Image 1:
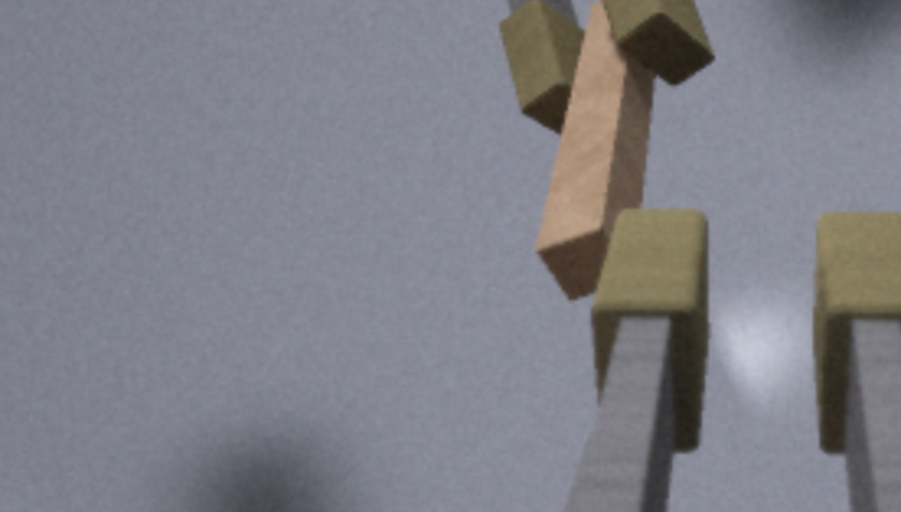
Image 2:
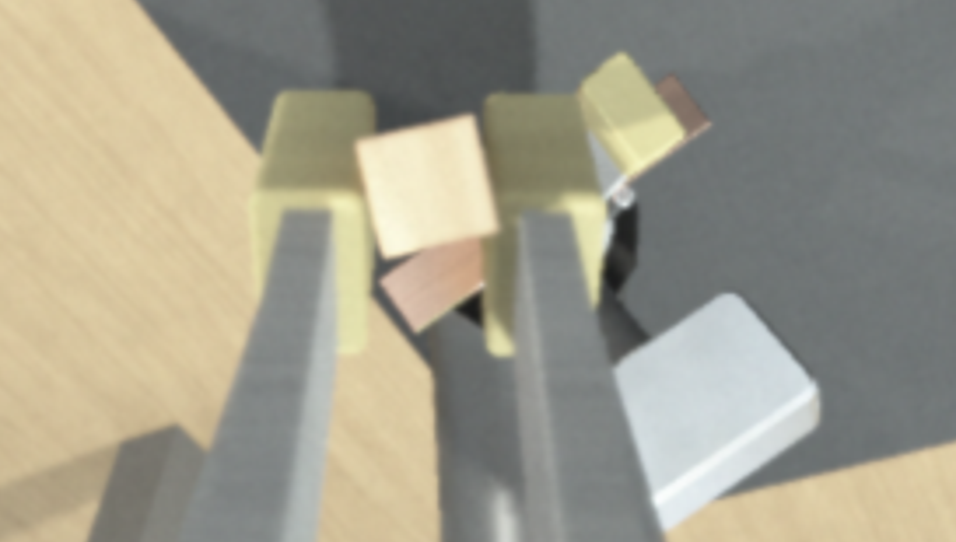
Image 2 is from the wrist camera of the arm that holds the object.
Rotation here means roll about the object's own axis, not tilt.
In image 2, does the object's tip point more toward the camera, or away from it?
Away
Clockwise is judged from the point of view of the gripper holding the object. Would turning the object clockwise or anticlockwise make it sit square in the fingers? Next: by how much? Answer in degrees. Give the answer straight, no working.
13.6° clockwise
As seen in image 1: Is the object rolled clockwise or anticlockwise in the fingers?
Clockwise
